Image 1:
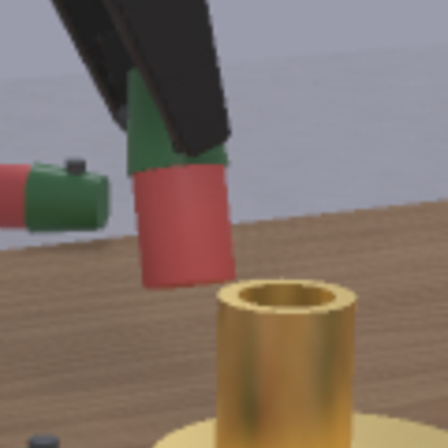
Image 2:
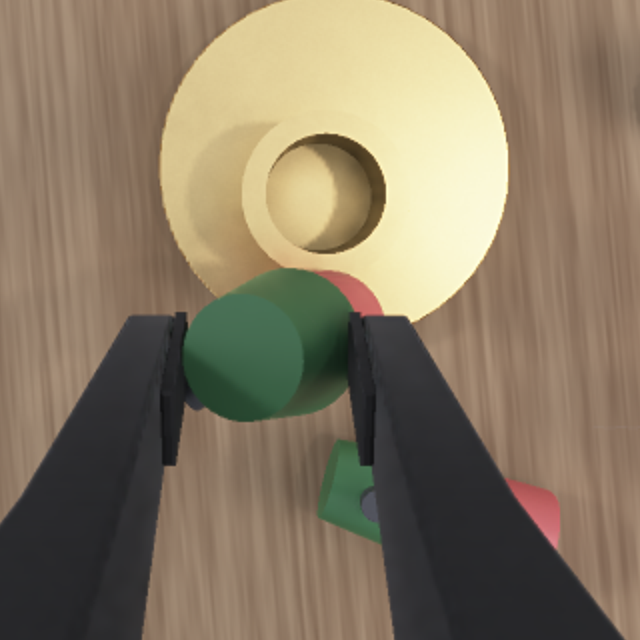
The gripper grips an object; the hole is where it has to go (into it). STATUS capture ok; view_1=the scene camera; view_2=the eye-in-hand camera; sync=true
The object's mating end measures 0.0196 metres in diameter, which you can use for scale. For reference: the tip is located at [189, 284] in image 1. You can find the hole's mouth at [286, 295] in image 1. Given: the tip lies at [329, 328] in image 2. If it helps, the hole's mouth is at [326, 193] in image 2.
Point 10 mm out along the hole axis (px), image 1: [287, 249]
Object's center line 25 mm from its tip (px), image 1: [177, 165]
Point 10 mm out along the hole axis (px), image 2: [330, 192]
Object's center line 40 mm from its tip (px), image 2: [255, 353]
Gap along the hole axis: 4.5 mm
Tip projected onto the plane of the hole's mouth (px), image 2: [328, 325]
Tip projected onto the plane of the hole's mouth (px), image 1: [189, 305]
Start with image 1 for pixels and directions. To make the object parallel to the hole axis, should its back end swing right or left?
Right
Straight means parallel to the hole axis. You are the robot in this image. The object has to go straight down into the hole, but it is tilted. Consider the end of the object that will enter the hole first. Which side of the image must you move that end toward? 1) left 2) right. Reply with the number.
1
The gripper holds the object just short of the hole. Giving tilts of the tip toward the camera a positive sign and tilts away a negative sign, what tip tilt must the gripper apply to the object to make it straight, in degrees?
-17°
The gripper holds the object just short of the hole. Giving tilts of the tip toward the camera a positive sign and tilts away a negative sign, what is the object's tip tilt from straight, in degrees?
+17°
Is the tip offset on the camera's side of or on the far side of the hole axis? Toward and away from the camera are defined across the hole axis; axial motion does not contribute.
Camera's side
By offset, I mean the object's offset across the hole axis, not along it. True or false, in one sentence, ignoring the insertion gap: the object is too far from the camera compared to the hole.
False, it is not too far from the camera.
